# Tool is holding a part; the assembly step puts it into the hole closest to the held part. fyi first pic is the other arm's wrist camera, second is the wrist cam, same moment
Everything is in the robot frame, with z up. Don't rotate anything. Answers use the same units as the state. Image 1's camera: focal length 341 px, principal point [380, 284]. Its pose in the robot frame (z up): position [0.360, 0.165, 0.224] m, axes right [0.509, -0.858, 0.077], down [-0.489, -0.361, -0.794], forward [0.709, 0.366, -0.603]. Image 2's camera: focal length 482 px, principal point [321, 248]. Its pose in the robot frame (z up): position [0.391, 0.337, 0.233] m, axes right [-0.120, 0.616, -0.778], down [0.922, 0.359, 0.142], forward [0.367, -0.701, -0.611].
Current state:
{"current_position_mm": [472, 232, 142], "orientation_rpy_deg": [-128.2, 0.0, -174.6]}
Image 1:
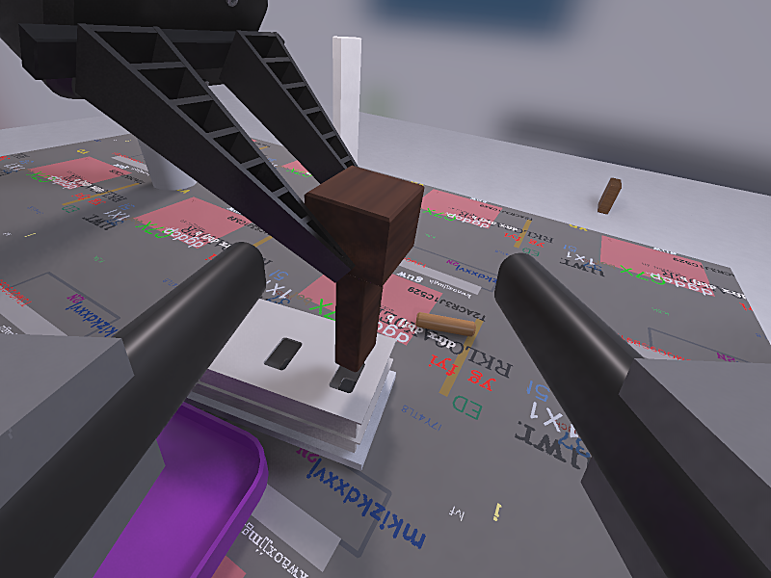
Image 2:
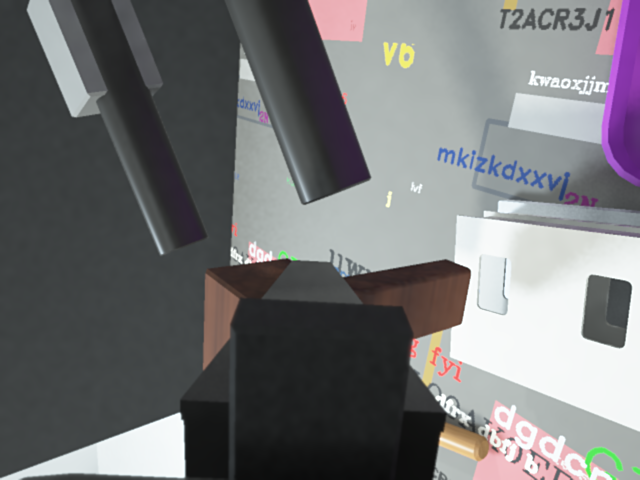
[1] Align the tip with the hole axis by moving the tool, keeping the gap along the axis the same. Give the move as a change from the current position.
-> [-1, 5, 0]
